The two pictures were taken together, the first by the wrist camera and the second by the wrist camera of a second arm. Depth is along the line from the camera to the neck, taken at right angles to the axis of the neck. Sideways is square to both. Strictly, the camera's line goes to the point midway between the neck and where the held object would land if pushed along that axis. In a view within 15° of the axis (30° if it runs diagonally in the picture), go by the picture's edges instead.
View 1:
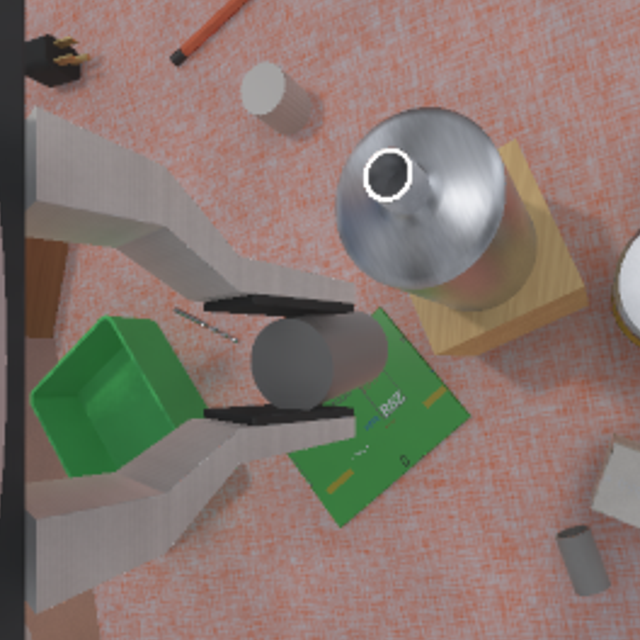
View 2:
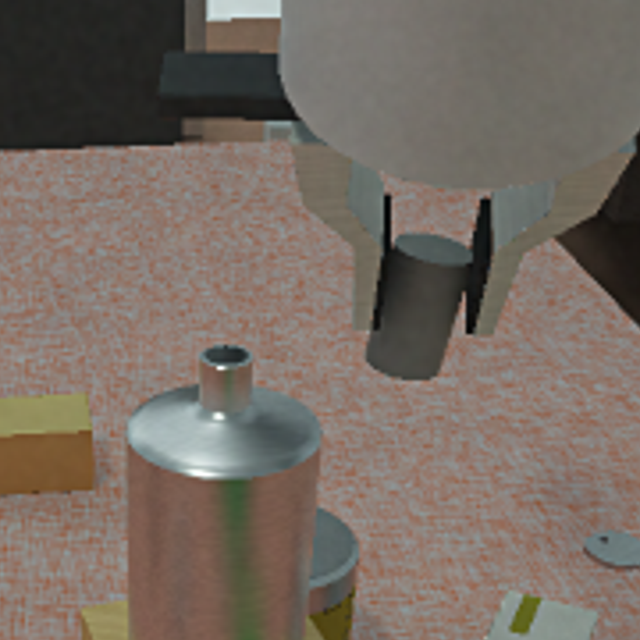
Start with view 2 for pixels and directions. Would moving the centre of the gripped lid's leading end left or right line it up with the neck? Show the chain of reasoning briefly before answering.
Leading end at (401, 363), neck at (226, 355)
Gap along the axis ≈ 3.6 mm
Pushed straight on, it lands at (399, 376)
Its miss has a component of 174.7 px right
Scale that way ≈ 4.06 px/mm
Offset = 174.7 / 4.06 = 43.0 mm
Answer: left
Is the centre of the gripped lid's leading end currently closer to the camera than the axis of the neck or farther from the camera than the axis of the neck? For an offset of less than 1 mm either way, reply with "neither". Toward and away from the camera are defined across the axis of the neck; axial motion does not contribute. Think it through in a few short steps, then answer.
View 2: leading end at (401, 363), neck at (226, 355)
View 1: leading end at (353, 347), neck at (387, 174)
Let g be the gap along the axis, d the offset away from view 2's camera, and s the offset to the right in view 2
s ≈ 43.0 mm
In view 2 it looks -1.1 mm out along the axis: 0.91 g + 0.42 d - 0.03 s = -1.1
In view 1 it looks -18.8 mm out along the axis: 0.48 g - 0.65 d - 0.59 s = -18.8
Solving: g = 3.6 mm, d = -7.4 mm
Answer: closer
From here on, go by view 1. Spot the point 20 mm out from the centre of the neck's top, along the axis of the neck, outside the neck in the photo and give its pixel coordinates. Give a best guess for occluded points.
(352, 144)
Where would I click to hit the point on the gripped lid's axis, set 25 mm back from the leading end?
(301, 362)
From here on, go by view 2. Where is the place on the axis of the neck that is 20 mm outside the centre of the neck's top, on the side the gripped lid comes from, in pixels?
(229, 279)
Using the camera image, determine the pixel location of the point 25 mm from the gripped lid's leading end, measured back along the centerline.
(429, 265)
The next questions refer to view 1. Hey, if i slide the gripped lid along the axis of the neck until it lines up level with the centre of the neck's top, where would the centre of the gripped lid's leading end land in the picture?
(359, 348)
